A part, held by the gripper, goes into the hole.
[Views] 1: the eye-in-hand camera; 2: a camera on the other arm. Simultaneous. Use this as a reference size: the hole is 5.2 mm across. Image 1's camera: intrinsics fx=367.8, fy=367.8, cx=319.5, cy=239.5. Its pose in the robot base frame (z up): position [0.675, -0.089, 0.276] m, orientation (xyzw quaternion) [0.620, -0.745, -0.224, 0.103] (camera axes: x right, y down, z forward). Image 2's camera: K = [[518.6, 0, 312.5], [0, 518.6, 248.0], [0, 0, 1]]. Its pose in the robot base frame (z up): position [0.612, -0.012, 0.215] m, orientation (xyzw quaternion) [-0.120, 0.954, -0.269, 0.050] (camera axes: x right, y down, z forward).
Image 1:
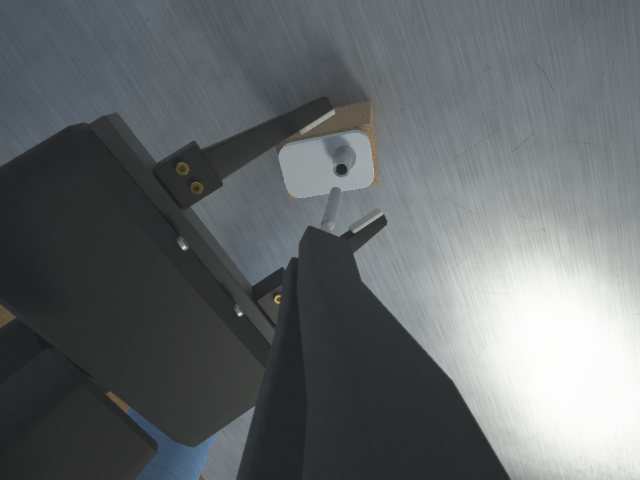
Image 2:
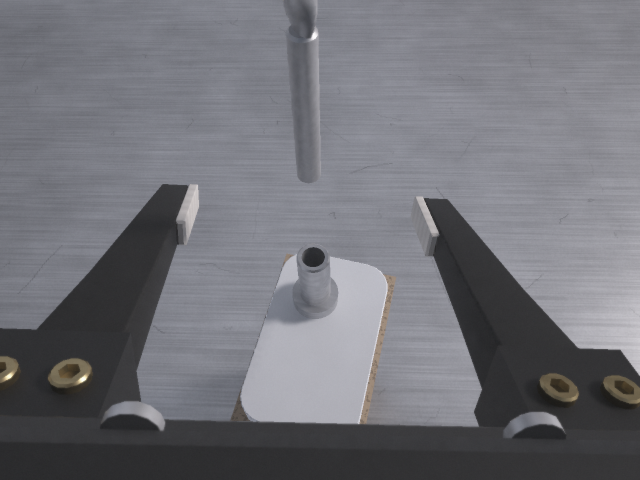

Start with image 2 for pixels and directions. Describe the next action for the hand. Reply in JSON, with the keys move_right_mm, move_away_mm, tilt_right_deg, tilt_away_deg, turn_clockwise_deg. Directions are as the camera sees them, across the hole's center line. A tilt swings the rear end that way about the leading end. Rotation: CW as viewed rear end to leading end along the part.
{"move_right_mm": -0.1, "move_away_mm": 0.1, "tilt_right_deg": 0, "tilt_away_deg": 0, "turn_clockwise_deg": 0}

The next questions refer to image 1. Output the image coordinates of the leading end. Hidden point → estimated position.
[336, 191]

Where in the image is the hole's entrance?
[341, 169]

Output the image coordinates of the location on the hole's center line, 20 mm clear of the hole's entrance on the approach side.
[337, 184]

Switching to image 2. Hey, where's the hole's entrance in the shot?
[313, 257]

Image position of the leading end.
[309, 175]

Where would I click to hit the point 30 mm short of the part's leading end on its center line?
[301, 25]

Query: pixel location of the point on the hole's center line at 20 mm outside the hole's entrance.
[310, 203]

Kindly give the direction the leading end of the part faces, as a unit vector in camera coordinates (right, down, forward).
[0.03, 0.52, 0.85]

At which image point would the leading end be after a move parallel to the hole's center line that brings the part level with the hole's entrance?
[313, 257]

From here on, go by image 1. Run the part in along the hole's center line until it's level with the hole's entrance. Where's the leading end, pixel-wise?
[341, 169]
